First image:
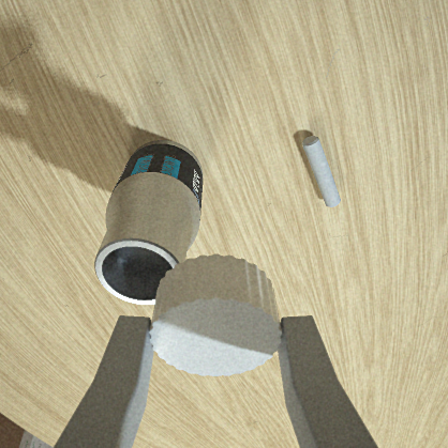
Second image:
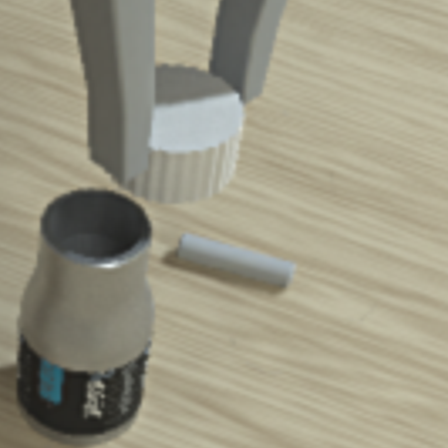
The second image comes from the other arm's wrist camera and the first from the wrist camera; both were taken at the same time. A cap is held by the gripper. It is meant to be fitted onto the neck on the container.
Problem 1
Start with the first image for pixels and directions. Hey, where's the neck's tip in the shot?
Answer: (138, 275)
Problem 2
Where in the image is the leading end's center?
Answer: (215, 299)
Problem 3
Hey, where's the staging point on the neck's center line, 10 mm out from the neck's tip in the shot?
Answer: (131, 301)
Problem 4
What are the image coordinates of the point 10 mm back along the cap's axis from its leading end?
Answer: (215, 329)
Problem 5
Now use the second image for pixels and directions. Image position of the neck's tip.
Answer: (96, 225)
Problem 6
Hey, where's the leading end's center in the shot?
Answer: (168, 159)
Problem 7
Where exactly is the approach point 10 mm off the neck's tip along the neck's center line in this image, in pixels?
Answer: (100, 191)
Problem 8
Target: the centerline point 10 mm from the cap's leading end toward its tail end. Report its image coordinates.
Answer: (173, 122)
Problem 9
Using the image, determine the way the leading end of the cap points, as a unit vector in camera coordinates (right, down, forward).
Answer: [-0.05, 0.57, 0.82]
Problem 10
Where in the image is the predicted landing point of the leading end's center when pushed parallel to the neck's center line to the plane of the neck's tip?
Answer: (164, 184)
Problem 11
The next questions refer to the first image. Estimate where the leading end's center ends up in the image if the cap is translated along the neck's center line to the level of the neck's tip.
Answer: (215, 279)
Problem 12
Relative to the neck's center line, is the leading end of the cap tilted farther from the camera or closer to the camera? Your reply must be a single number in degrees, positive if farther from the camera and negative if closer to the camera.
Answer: 1
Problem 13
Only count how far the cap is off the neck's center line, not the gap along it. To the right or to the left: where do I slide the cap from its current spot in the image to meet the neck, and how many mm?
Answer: To the left, 21.2 mm
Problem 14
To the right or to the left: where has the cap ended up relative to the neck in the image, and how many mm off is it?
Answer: To the right, 21.2 mm
